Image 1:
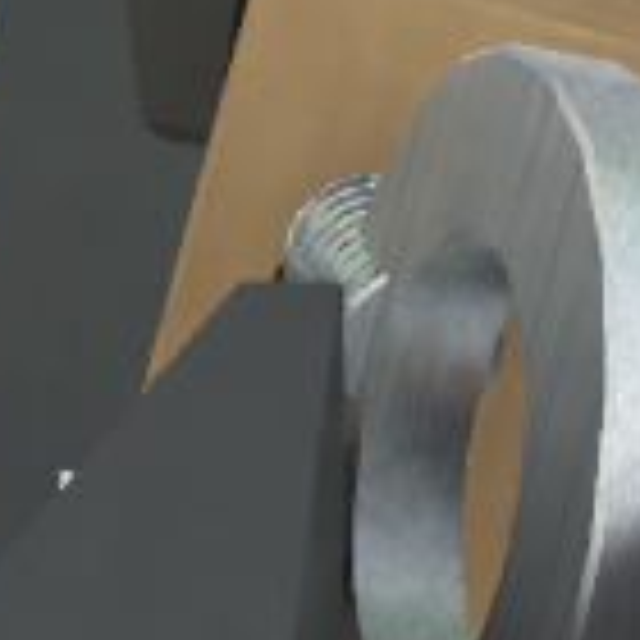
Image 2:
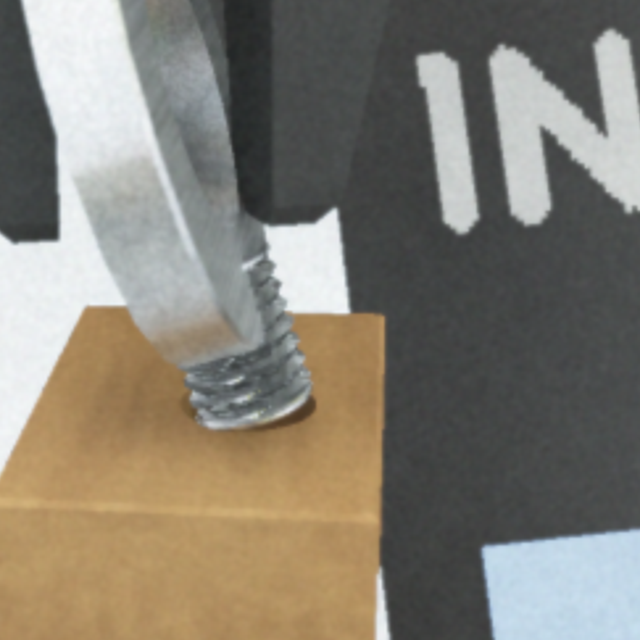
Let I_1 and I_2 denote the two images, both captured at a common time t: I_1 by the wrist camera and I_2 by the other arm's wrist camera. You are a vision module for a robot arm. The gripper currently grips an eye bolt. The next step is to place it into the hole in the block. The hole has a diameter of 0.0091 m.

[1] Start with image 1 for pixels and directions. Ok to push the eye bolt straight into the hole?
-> Not yet. Tilt the eye bolt's rear end 17° left and 2° closer to the camera, pivoting on its tip. Shift the eye bolt 3.9 mm farther from the camera. Then slide it straight in.
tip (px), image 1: [364, 249]
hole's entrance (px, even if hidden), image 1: [361, 318]
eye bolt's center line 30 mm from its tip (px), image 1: [556, 587]
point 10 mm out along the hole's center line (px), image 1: [348, 403]
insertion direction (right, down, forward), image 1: [0.03, -0.15, 0.99]
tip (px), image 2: [256, 405]
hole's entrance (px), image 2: [248, 403]
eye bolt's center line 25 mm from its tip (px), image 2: [135, 34]
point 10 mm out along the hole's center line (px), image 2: [249, 260]
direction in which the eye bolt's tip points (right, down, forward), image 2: [0.30, 0.91, 0.30]
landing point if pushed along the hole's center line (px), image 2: [255, 426]
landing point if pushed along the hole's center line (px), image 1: [365, 238]

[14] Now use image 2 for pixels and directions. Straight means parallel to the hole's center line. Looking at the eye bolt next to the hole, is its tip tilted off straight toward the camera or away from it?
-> Its tip is tilted off toward the camera.

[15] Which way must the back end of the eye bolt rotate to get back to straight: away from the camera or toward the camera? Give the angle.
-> Toward the camera, 2°
